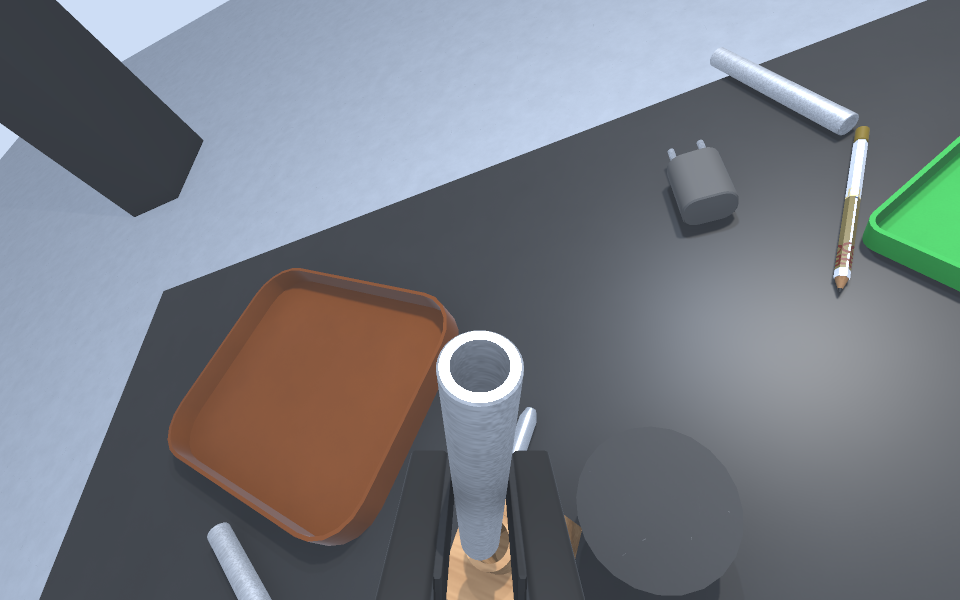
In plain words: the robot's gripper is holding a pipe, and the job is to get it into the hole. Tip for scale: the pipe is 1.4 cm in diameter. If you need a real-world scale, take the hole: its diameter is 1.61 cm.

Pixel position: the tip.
[480, 538]
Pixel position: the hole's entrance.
[489, 540]
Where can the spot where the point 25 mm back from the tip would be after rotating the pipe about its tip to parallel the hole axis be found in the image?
[450, 527]
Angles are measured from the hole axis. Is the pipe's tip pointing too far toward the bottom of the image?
Yes
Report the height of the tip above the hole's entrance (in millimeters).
18 mm
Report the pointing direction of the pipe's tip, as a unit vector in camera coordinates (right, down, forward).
[0.00, 0.62, 0.78]
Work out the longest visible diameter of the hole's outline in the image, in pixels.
46 px
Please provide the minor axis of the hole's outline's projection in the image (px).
38 px
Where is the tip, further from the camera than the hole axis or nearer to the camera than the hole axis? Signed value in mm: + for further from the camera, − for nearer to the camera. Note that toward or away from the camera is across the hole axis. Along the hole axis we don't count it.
-4
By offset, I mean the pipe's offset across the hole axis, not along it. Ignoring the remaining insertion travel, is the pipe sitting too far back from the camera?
No.
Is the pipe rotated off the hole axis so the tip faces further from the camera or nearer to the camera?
further
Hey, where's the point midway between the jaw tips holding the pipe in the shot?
[480, 472]
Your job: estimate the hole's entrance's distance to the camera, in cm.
20.7 cm
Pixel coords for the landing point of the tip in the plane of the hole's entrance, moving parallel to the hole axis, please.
[497, 544]
